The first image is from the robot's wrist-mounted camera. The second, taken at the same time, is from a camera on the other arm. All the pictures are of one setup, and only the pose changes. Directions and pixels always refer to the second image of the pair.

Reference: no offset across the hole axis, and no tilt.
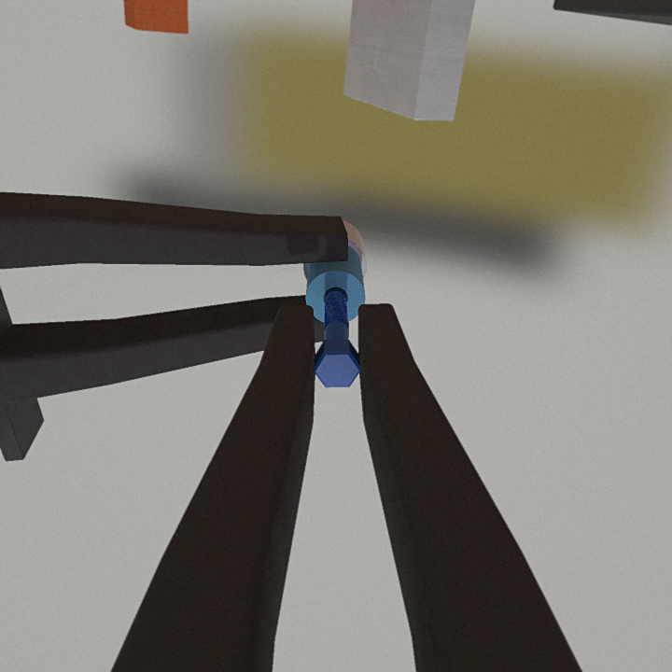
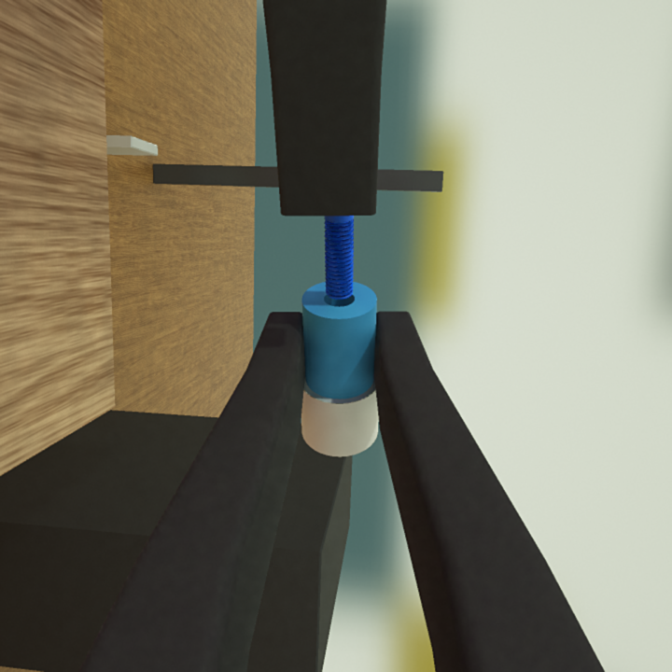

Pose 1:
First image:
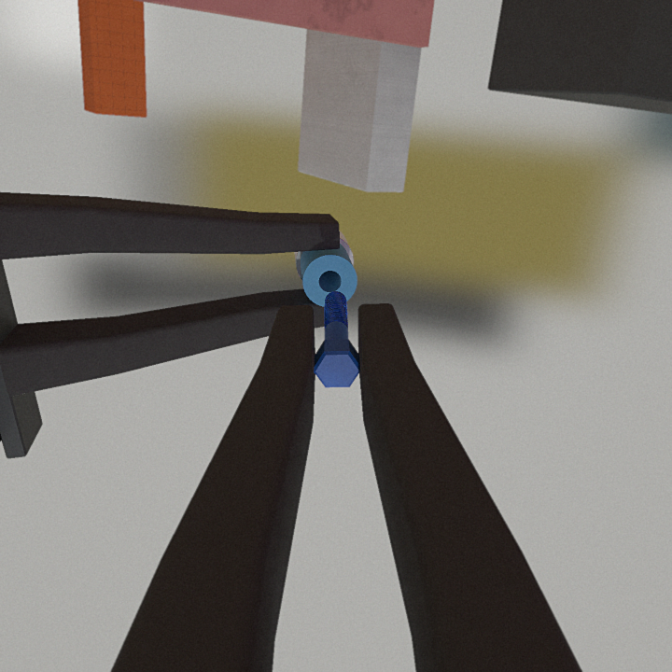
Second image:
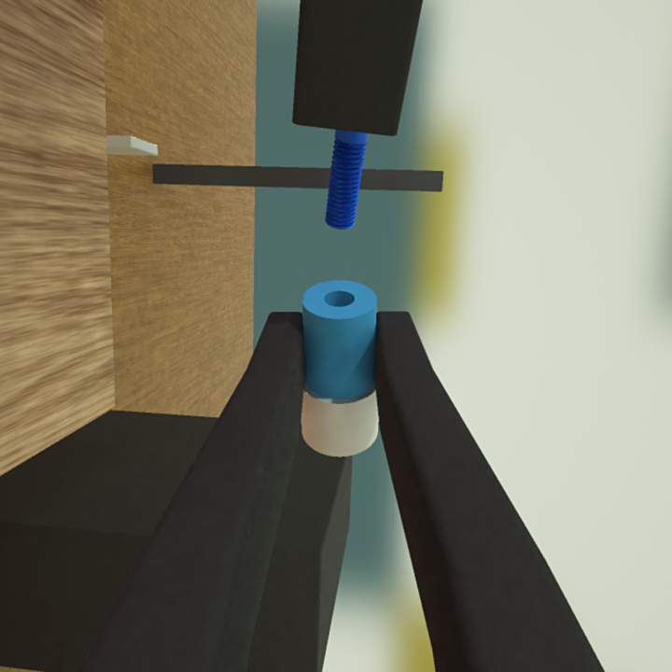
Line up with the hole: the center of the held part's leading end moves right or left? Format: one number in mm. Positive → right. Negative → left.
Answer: -0.1

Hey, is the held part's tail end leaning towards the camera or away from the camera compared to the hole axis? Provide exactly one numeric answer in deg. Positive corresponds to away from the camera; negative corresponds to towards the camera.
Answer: -5

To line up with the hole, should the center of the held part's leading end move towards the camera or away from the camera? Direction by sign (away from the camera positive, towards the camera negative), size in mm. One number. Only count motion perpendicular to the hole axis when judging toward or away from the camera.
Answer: -0.1

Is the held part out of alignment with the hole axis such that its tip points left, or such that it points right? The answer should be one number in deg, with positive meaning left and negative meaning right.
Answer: 7
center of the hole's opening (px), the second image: (339, 298)
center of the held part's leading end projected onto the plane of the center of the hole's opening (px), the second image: (339, 298)
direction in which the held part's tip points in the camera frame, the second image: [-0.12, 0.77, 0.63]
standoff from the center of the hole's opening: 17.5 mm
